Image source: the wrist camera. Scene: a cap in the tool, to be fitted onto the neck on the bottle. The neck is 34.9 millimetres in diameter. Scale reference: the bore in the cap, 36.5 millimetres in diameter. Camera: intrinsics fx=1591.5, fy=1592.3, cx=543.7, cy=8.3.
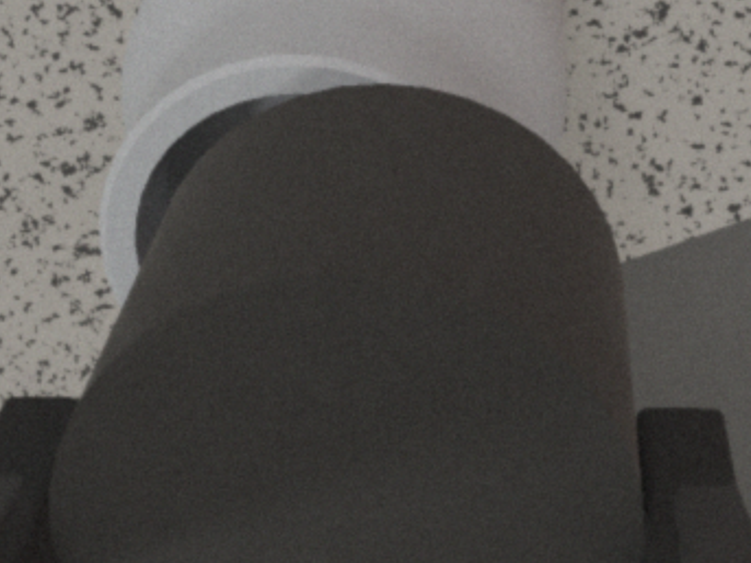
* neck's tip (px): [305, 248]
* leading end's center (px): [388, 297]
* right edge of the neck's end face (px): [499, 287]
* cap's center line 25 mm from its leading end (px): [355, 491]
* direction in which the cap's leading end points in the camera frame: [0.00, -0.36, 0.93]
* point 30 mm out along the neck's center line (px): [244, 475]
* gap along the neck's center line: 3.0 mm
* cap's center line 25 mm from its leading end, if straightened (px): [356, 492]
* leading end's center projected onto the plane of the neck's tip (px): [391, 278]
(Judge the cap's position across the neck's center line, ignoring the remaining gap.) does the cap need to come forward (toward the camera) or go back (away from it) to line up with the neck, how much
forward, 1.2 mm
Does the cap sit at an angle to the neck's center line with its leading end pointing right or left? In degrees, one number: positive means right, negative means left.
0
